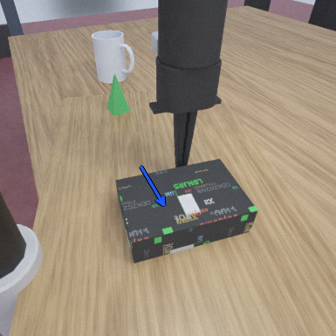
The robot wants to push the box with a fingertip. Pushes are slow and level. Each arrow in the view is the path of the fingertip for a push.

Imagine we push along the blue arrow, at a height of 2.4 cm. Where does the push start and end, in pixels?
From [141, 167] to [163, 204]

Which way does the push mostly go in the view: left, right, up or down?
down

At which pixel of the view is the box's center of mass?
[181, 205]

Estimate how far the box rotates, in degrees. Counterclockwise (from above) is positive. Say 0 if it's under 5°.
15
